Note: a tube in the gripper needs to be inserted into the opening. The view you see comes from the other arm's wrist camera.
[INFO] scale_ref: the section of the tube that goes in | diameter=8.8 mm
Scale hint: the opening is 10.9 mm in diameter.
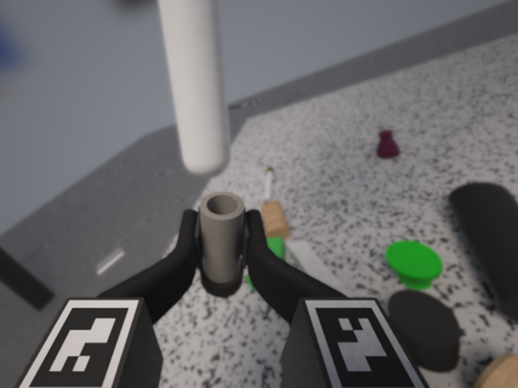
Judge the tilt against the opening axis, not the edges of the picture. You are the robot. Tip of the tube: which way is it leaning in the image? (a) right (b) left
a
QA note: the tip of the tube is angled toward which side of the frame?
Right
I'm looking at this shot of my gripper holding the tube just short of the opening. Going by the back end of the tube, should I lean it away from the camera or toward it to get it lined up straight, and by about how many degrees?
Toward the camera, 7.9°
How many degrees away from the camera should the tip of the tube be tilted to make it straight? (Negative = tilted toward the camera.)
7.9°
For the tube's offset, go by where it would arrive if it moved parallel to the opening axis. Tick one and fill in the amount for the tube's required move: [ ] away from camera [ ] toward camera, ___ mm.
Away from camera, 24.7 mm
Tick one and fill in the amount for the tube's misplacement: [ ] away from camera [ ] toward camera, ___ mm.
Toward camera, 24.7 mm
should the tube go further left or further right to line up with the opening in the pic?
further right
